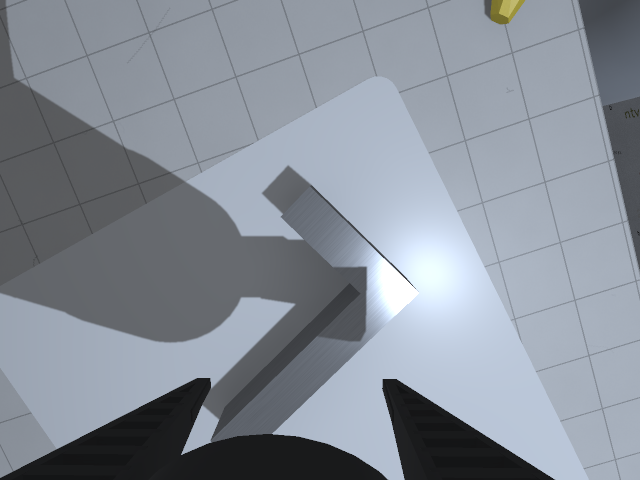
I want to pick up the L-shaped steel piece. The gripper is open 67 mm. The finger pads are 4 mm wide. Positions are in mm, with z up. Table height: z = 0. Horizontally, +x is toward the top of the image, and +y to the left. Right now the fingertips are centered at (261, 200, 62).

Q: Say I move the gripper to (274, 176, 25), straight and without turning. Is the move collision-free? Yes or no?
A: Yes

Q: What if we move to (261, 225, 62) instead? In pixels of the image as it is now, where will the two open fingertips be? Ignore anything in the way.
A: (146, 382) and (317, 383)
